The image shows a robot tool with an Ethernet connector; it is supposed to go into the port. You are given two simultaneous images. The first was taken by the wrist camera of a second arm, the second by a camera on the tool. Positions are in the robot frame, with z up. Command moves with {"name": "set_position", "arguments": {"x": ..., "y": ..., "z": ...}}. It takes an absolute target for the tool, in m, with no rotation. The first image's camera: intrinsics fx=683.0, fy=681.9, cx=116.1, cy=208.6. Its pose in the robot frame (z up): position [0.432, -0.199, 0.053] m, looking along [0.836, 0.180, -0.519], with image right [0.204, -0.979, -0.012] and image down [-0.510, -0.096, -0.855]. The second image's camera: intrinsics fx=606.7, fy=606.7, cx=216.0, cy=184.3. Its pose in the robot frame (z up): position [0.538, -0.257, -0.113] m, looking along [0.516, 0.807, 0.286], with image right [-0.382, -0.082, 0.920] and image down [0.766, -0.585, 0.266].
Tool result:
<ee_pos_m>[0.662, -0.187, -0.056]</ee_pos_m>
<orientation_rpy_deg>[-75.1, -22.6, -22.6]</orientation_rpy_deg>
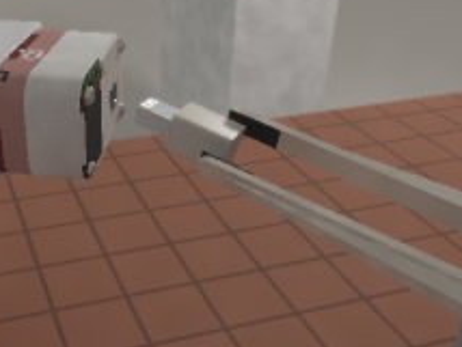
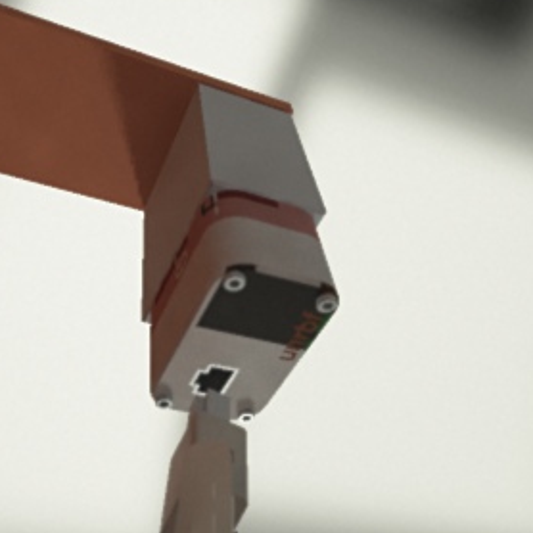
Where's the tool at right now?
[0.662, -0.187, -0.056]
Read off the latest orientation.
[-75.1, -22.6, -22.6]
